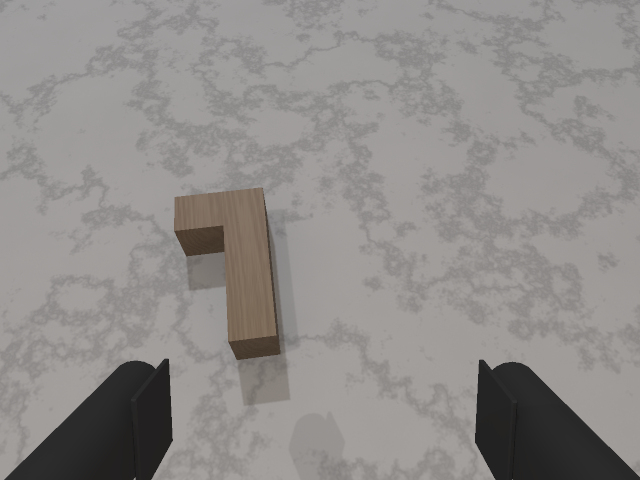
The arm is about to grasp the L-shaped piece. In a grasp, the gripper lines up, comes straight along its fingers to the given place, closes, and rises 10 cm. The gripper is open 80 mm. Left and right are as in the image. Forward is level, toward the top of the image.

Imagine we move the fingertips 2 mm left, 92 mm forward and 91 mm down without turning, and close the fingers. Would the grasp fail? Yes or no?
Yes
